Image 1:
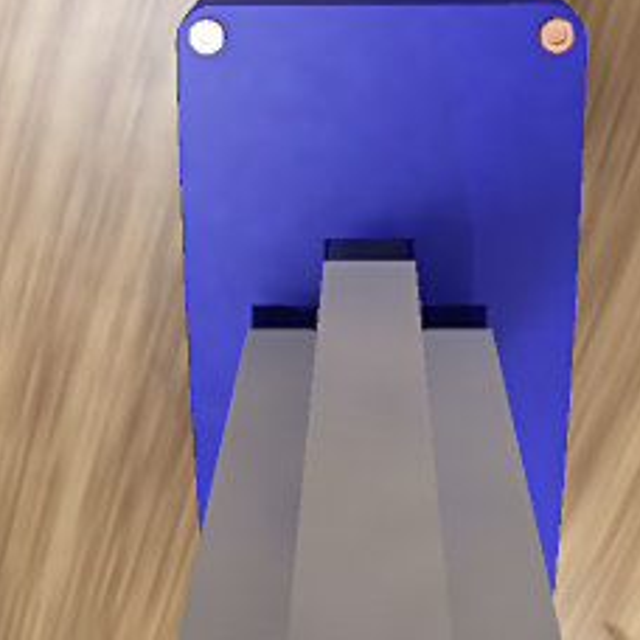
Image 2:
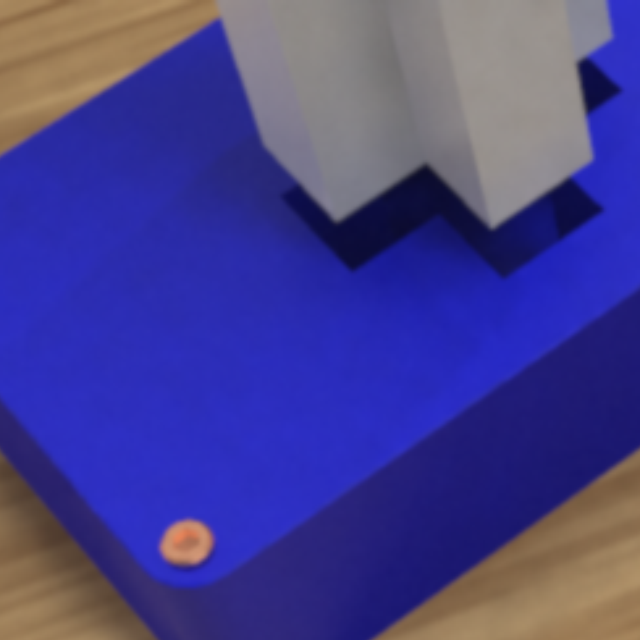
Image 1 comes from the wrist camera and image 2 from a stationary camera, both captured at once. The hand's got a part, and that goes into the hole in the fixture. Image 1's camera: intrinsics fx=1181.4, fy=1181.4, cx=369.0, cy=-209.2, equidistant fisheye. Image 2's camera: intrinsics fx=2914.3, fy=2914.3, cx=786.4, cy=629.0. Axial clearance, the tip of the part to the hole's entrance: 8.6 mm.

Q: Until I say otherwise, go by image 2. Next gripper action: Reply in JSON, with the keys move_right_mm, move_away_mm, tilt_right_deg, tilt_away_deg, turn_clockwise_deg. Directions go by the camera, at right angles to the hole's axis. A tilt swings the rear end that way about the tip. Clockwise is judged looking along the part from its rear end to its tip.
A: {"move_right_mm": 0.0, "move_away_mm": 0.0, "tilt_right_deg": 0, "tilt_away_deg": 0, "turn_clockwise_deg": 0}
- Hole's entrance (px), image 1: [369, 344]
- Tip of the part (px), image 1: [369, 365]
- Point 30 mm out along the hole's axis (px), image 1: [369, 428]
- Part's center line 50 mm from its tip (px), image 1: [369, 531]
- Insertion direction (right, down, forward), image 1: [0.00, 0.00, 1.00]
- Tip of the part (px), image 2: [441, 97]
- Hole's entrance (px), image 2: [452, 143]
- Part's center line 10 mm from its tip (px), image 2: [427, 43]
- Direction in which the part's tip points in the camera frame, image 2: [0.05, 0.48, 0.87]
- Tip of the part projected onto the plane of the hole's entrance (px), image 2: [452, 142]
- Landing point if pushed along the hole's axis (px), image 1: [369, 343]
